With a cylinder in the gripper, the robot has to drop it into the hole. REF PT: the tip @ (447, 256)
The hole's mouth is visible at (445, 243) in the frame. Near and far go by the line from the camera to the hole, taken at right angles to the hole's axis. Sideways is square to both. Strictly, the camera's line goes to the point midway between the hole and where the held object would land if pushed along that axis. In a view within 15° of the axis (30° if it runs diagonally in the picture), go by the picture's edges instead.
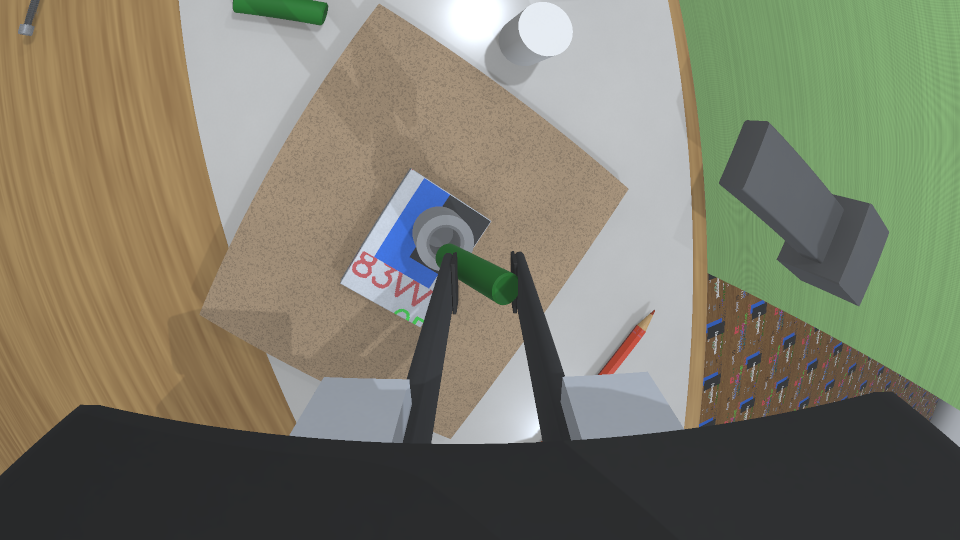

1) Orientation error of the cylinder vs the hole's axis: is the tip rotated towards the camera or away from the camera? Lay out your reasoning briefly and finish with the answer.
Tip at (447, 256)
30 mm back along its center line: (488, 279)
If it were straight, that would be at (461, 281)
The difference has a component of 13.0 px away from the camera
At about 2.92 px/mm, that's 13.0 / 2.92 = 4.5 mm
Its rear end leans asin(4.5 / 30) = 9° that way, so its tip points towards the camera
=> towards
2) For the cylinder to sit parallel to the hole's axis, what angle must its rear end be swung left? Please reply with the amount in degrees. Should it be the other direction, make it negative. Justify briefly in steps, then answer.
Tip at (447, 256)
30 mm back along its center line: (488, 279)
If it were straight, that would be at (461, 281)
The difference has a component of 24.0 px right
At about 3.15 px/mm, that's 24.0 / 3.15 = 7.6 mm
Its rear end leans asin(7.6 / 30) = 15° that way, so its tip points left
=> 15
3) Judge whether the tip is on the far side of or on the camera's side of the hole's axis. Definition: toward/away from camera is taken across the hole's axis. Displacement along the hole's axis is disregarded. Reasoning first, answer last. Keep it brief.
Tip at (447, 256), hole at (445, 243)
Gap along the axis ≈ 3.3 mm
Pushed straight in, it lands at (445, 254)
Its miss has a component of 9.3 px away from the camera
Scale that way ≈ 2.5 px/mm
Offset = 9.3 / 2.5 = 3.7 mm
=> far side
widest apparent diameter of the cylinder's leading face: 24 px
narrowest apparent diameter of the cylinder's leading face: 20 px
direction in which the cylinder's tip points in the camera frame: [-0.50, -0.27, 0.82]
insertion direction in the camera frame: [-0.22, -0.29, 0.93]
